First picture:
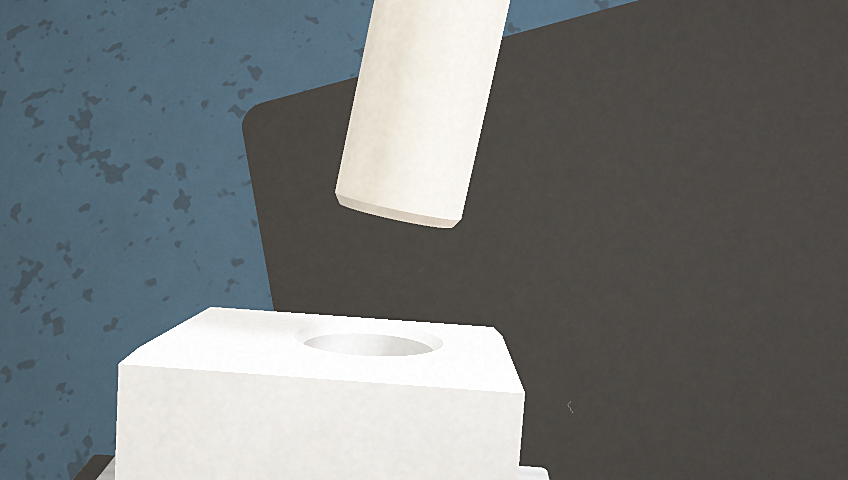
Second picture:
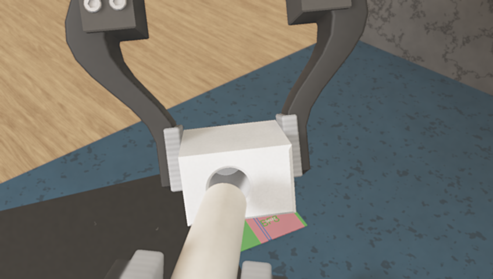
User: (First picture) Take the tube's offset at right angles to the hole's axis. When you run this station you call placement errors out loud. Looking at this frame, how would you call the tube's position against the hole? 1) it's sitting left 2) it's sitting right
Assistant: 2
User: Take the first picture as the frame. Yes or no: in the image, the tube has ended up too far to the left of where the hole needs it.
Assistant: No
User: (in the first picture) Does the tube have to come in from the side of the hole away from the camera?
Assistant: No
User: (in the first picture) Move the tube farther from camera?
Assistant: Yes
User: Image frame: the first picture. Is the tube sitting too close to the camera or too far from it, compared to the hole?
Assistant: Too close
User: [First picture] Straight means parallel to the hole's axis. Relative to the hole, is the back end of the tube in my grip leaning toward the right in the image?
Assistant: Yes
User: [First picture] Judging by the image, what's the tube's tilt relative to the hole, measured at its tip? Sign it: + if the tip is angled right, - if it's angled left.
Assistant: -8°
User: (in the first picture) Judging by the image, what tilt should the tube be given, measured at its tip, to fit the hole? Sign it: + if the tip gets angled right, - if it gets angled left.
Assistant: 8°
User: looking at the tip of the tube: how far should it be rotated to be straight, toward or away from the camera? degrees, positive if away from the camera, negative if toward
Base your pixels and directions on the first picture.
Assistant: -2°
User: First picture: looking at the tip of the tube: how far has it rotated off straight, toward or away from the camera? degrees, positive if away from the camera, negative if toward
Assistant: +2°
